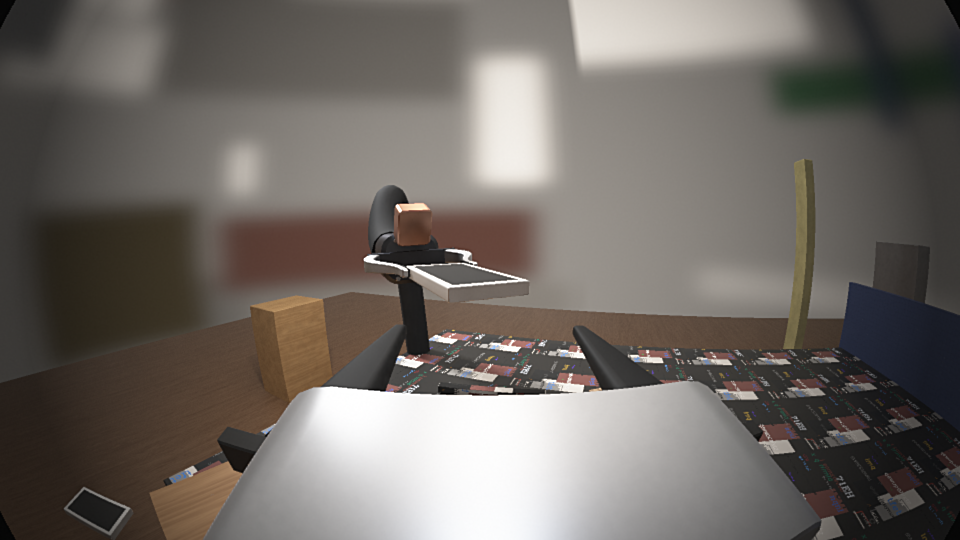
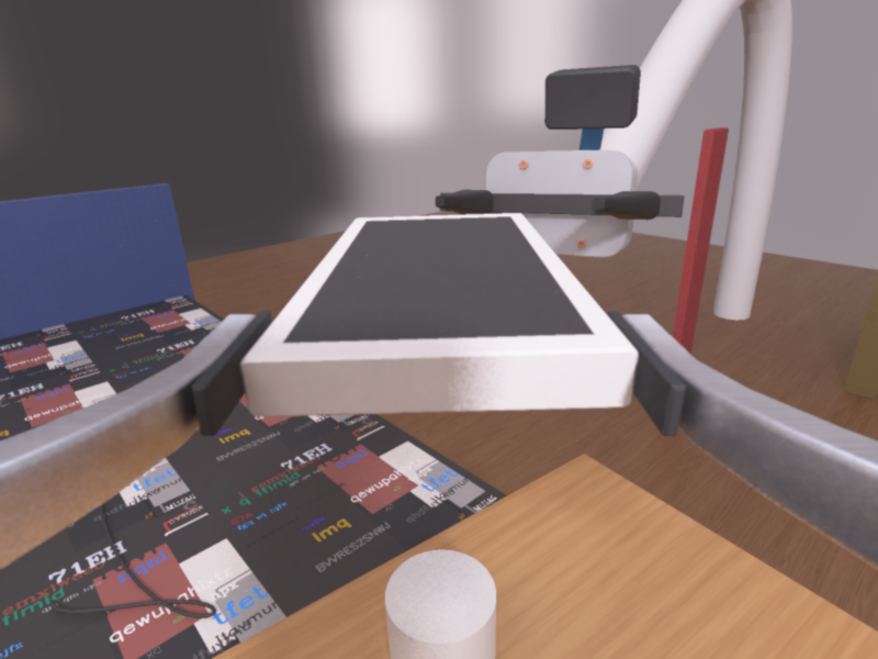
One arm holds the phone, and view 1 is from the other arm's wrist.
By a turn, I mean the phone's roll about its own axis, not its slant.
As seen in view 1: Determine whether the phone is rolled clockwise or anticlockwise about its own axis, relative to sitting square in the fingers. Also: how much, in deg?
Clockwise, 2°

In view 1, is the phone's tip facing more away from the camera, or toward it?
Toward
